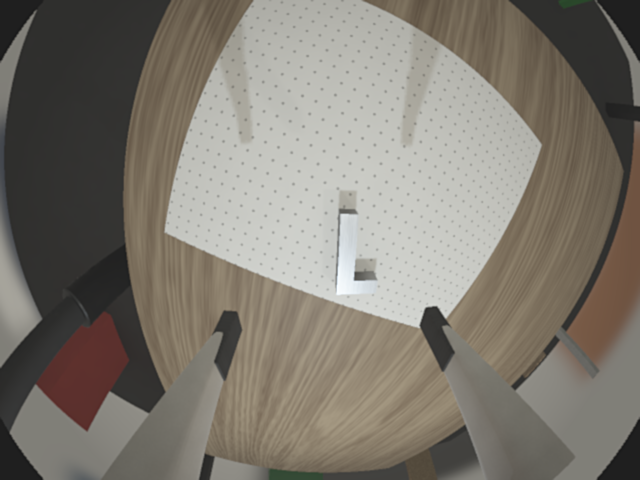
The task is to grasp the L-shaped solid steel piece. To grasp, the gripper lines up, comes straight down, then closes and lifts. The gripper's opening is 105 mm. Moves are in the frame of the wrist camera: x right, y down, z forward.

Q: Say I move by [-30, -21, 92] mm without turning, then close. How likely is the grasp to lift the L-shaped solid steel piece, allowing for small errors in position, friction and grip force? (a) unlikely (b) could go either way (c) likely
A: b
